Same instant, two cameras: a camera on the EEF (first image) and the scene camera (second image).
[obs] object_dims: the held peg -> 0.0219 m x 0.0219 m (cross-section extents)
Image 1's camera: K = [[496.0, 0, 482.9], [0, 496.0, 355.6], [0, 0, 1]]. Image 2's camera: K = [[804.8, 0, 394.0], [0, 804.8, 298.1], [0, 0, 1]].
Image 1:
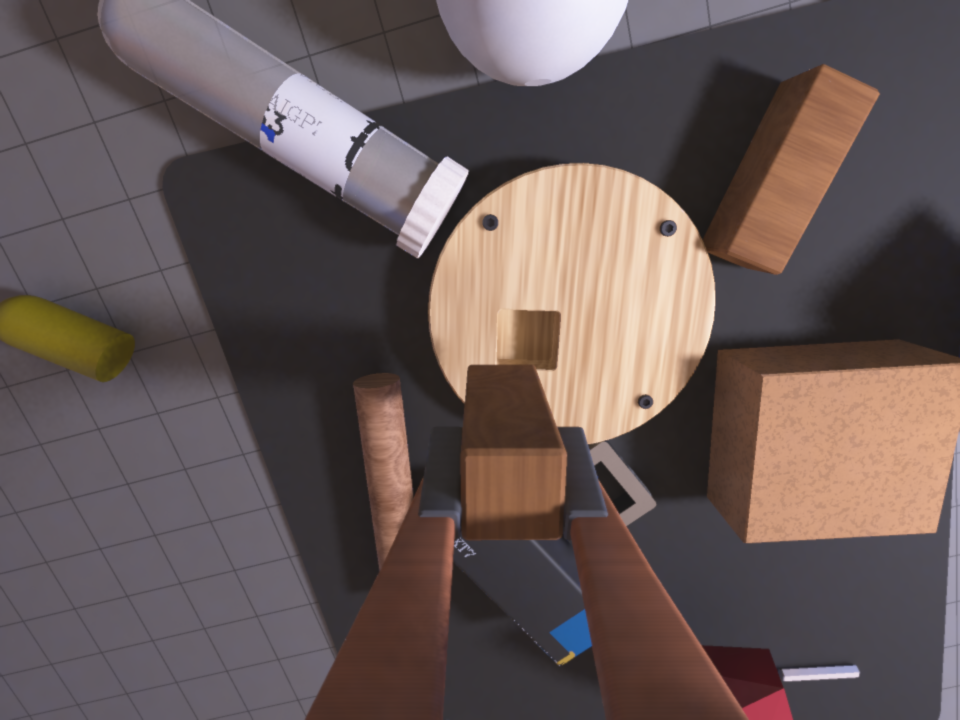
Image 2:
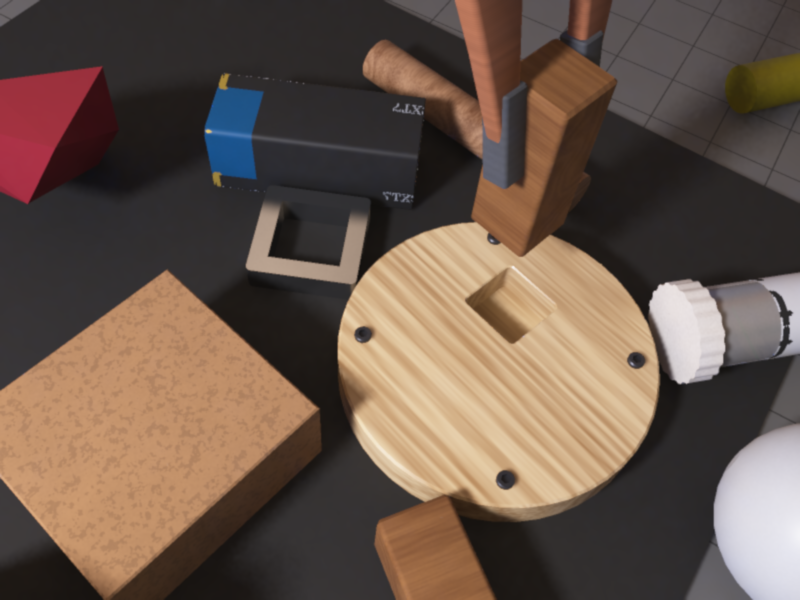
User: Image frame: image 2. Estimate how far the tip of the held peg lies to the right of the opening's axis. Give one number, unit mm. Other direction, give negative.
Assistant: -6.2
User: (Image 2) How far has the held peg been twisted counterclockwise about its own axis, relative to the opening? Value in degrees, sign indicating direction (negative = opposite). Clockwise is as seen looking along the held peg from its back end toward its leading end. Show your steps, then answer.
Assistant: Across its leading end, its midline runs from [494, 203] to [540, 239]
Matched to the opening, that would run from [495, 202] to [539, 240]
So it's rolled about 2° counterclockwise
Final answer: 2
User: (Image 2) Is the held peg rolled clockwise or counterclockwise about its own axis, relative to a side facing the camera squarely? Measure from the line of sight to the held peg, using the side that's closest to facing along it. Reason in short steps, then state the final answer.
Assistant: Across its leading end, its midline runs from [494, 203] to [540, 239]
Square to the camera, that would run from [487, 212] to [547, 229]
So it's rolled about 29° clockwise
Final answer: clockwise
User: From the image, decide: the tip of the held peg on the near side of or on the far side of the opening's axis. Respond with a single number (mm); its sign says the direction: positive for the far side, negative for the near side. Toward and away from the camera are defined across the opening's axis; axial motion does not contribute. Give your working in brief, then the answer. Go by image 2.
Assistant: Image 2: leading end at [517, 221], opening at [511, 303]
Image 1: leading end at [501, 395], opening at [527, 340]
Let g be the gap along the axis, d the offset away from image 2's camera, and s the offset to the right in image 2
s ≈ -6.2 mm
In image 2 it looks 25.4 mm out along the axis: 0.56 g + 0.83 d + 0.02 s = 25.4
In image 1 it looks -14.3 mm across the axis (right is positive): -0.99 d - 0.11 s = -14.3
Solving: g = 23.1 mm, d = 15.1 mm
Final answer: 15.1
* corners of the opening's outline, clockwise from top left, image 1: [498, 309], [560, 311], [555, 370], [496, 368]
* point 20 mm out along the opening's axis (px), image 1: [533, 355]
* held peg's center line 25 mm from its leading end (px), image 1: [504, 427]
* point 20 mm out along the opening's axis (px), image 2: [522, 269]
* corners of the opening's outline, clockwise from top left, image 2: [464, 299], [510, 264], [558, 307], [512, 344]
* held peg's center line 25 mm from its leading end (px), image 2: [533, 168]
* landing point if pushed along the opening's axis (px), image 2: [504, 263]
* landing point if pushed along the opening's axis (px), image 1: [498, 373]
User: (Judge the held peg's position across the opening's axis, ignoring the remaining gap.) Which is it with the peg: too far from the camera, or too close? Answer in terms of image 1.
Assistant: Too far from the camera, 9.7 mm.
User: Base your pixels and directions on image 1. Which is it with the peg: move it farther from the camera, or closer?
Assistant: Move it closer to the camera, 9.7 mm.
